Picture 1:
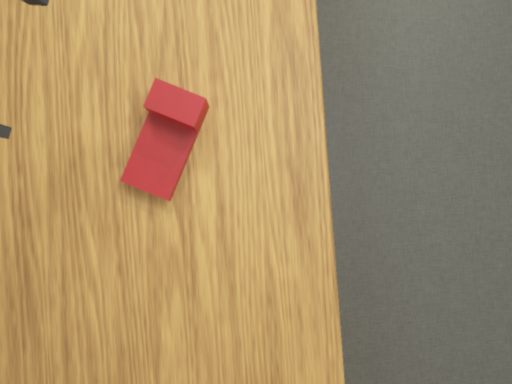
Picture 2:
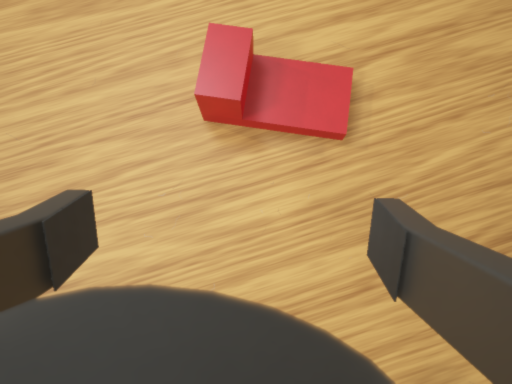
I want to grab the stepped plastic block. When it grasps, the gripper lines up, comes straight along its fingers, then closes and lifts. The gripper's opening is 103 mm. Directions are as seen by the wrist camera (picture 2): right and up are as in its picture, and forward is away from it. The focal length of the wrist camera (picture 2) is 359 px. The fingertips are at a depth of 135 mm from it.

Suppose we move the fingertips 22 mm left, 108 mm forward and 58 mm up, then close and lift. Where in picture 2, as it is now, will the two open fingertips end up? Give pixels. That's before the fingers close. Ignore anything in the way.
[135, 121] and [287, 125]

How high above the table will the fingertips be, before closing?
24 mm

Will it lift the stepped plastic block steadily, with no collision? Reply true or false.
false

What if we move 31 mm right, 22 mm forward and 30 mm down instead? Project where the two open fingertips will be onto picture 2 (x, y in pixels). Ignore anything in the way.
[188, 283] and [424, 290]

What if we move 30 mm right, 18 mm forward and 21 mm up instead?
[184, 166] and [427, 173]

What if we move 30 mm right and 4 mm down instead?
[174, 229] and [449, 237]

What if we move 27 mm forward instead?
[122, 214] and [351, 221]

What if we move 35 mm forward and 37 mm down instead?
[128, 292] and [346, 298]

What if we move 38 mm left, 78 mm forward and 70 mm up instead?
[90, 90] and [264, 95]

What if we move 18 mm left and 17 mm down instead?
[47, 265] and [321, 273]
